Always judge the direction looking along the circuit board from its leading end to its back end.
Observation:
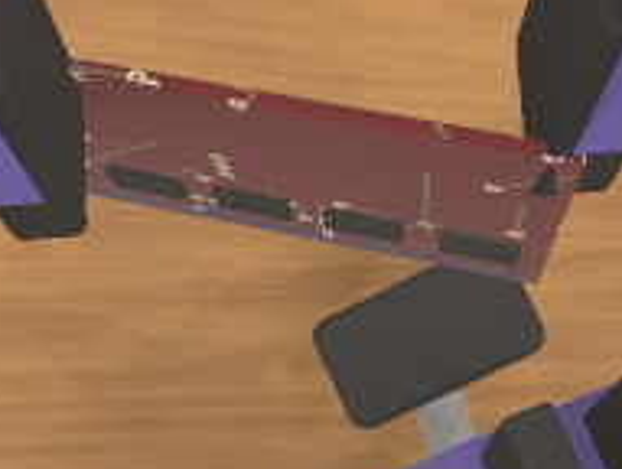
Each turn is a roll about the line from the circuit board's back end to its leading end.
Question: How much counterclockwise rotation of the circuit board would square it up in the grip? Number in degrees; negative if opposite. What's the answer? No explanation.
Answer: -18
